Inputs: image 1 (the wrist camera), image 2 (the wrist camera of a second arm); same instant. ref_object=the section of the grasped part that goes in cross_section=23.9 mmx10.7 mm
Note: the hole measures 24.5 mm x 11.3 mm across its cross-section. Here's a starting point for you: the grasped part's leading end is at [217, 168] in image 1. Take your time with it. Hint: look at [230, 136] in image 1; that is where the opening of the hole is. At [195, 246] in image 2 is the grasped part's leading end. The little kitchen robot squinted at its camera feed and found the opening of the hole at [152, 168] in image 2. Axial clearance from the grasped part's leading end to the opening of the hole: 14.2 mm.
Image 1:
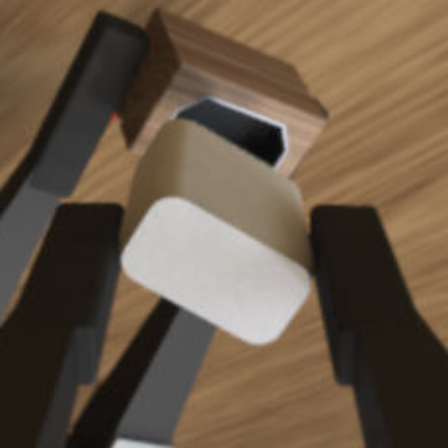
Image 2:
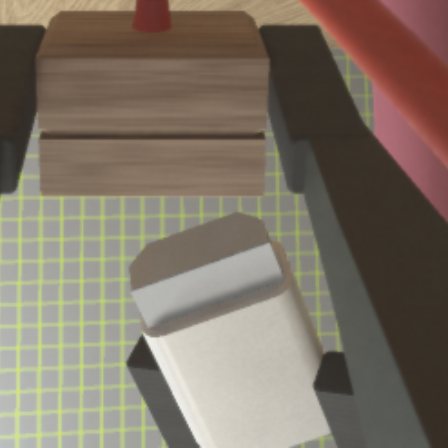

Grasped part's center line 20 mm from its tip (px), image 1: [217, 211]
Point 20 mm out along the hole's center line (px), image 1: [260, 199]
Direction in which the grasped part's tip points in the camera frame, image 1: [-0.02, -0.36, 0.93]
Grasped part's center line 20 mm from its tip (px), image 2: [233, 332]
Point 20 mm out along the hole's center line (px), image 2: [152, 276]
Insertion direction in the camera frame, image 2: [0.00, -0.96, -0.28]
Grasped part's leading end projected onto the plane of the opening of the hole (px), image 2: [196, 167]
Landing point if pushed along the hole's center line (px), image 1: [199, 124]
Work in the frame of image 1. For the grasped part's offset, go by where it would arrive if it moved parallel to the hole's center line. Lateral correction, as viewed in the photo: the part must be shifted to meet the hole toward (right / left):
Right
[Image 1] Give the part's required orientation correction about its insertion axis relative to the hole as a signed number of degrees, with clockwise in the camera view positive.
-3°
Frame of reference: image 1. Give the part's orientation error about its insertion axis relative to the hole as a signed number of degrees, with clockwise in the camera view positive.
3°
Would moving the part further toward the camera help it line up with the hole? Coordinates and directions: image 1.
No
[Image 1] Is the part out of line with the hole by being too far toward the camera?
Yes
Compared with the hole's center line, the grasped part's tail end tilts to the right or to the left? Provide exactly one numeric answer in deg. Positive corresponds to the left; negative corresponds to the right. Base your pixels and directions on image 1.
7
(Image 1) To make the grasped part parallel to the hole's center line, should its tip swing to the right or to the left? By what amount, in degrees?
7 degrees left
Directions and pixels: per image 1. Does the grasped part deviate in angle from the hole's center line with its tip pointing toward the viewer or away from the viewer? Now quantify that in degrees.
21 degrees away
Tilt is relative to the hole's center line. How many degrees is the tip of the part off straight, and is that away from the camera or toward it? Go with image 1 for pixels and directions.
21°, away from the camera
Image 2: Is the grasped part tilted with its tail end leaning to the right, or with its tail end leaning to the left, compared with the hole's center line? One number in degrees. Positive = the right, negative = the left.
20
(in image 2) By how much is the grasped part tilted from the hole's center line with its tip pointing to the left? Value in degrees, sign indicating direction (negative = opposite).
20
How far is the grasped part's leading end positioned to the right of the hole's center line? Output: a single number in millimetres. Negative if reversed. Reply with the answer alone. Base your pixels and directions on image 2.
7.2
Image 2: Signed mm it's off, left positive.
-7.2 mm
